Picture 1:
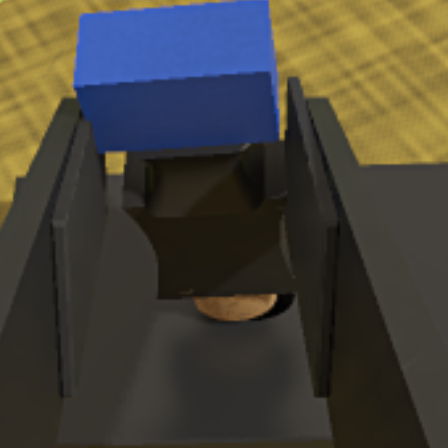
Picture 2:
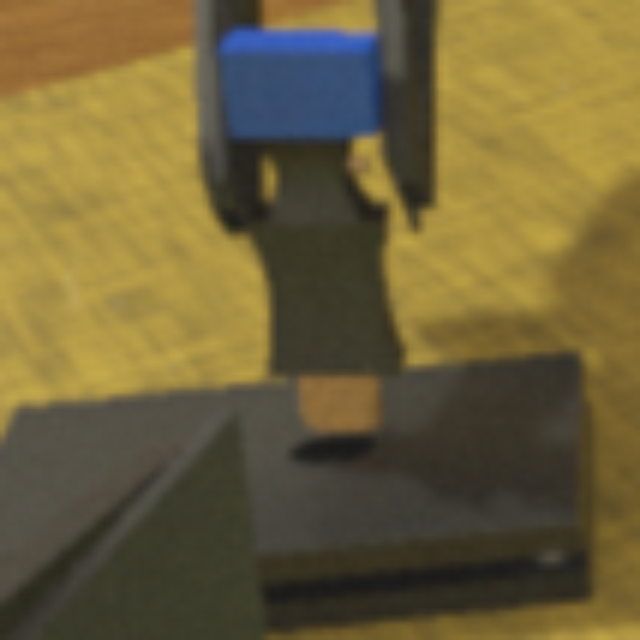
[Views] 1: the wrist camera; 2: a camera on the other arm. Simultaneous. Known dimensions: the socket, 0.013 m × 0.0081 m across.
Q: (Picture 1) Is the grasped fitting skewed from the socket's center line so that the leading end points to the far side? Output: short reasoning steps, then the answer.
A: If it were straight, the grasped fitting would be seen about 33° from end-on
It's seen about 27° from end-on
Its upper end leans 33 - 27 = 6° to the near side, so its leading end points to the far side
Answer: Yes
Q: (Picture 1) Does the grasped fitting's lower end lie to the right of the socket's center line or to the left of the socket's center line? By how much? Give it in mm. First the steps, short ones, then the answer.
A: Leading end at [236, 300], socket at [249, 296]
Gap along the axis ≈ 3.0 mm
Pushed straight in, it lands at [236, 311]
Its miss has a component of 13.4 px left
Scale that way ≈ 6.97 px/mm
Offset = 13.4 / 6.97 = 1.9 mm
Answer: Left, 1.9 mm
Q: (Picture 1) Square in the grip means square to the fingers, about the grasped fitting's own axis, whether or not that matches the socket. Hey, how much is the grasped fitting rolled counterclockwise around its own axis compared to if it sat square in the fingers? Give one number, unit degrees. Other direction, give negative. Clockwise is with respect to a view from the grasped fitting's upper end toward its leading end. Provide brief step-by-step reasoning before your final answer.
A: Across its leading end, its midline runs from [198, 301] to [274, 298]
Square in the fingers, that would run from [198, 302] to [274, 297]
So it's rolled about 1° clockwise
Answer: -1
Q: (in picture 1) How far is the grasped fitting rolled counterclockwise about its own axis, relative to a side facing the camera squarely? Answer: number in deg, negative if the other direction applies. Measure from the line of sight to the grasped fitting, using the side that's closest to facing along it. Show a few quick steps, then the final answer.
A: Across its leading end, its midline runs from [198, 301] to [274, 298]
Square to the camera, that would run from [199, 309] to [273, 290]
So it's rolled about 12° clockwise
Answer: -12
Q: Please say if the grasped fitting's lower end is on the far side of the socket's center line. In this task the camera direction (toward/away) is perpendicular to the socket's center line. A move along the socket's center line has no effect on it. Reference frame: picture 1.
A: No
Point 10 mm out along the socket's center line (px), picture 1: [248, 256]
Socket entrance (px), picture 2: [333, 449]
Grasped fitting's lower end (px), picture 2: [344, 421]
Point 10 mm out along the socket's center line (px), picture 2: [318, 391]
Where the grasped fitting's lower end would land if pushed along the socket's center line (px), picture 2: [348, 438]
